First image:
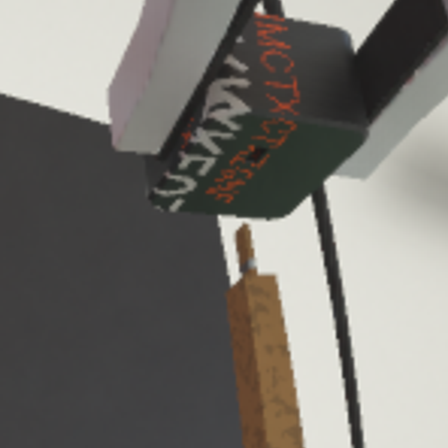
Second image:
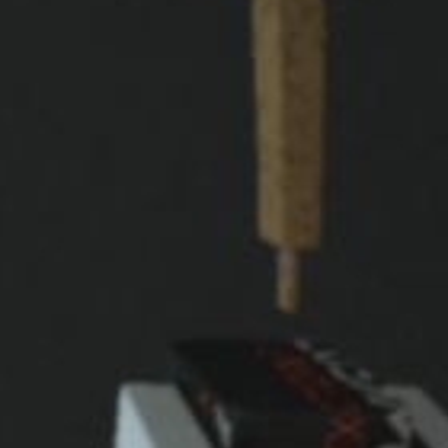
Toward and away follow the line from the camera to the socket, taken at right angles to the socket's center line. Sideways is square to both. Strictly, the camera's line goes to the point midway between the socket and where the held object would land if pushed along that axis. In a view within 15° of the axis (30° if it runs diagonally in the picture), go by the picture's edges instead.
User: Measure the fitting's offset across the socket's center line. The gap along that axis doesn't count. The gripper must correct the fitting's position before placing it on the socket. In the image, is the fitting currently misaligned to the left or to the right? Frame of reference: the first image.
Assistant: To the left

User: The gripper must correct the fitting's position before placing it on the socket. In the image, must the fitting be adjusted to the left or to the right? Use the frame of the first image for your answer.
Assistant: To the right

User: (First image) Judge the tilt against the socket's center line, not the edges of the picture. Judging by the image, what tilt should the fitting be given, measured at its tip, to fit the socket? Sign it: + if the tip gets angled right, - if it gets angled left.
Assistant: 3°

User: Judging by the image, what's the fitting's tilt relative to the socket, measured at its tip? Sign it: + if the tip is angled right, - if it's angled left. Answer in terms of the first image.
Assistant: -3°

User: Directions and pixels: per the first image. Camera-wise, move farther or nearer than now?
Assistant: Nearer

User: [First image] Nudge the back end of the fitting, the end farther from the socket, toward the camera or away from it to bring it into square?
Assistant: Toward the camera
